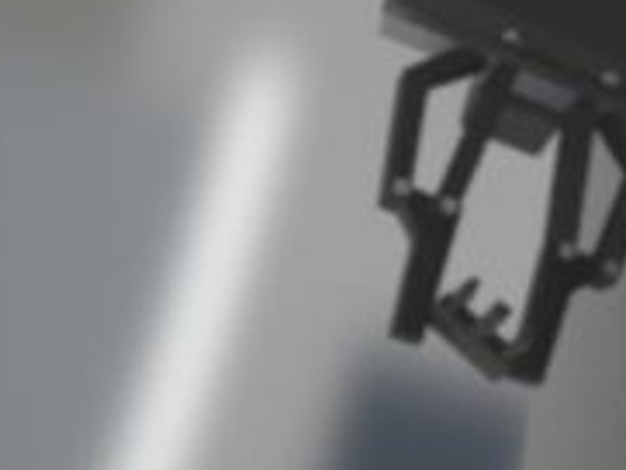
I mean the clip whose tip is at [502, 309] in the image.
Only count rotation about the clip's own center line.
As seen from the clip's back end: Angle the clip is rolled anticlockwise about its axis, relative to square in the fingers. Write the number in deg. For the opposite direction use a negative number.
23
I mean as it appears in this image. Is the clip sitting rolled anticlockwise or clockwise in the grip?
Clockwise
